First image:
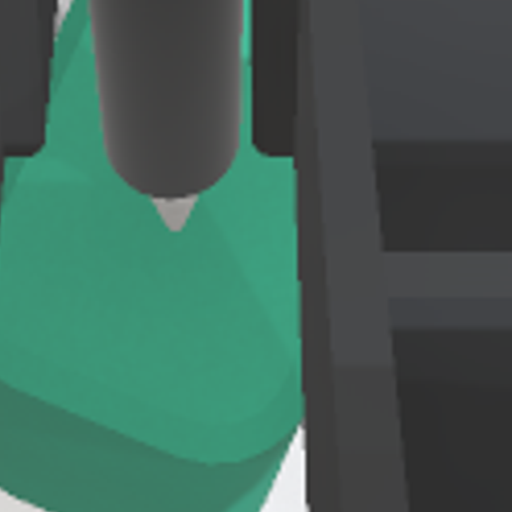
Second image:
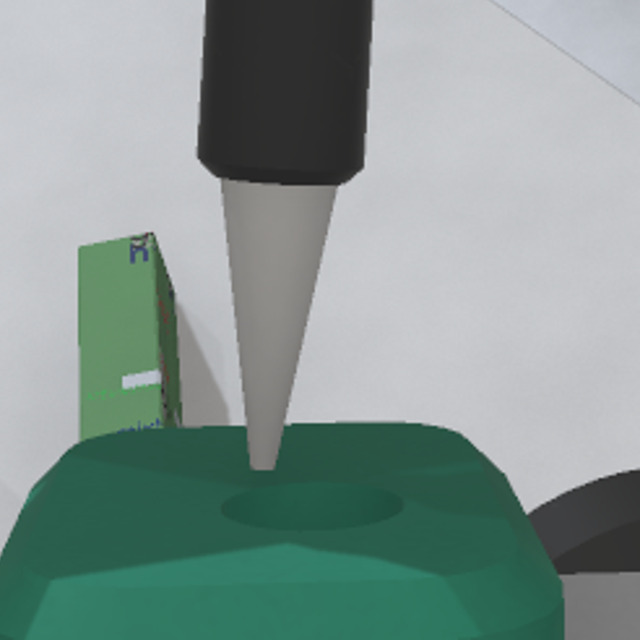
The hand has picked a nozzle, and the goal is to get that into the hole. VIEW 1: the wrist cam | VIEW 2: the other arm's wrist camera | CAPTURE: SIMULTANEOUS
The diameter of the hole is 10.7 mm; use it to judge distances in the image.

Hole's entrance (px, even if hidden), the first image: [176, 128]
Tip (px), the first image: [175, 222]
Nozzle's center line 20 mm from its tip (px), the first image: [171, 126]
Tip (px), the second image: [262, 467]
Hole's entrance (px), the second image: [312, 505]
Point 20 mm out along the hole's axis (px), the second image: [303, 158]
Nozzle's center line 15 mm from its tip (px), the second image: [276, 224]
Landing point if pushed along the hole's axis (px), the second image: [262, 474]
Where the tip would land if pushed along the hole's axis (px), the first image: [175, 224]
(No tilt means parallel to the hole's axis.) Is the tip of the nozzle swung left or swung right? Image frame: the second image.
It's swung left.
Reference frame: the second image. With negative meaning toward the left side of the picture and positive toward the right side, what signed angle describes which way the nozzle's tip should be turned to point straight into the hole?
+5°
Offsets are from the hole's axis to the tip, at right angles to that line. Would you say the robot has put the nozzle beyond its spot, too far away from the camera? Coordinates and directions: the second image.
Yes
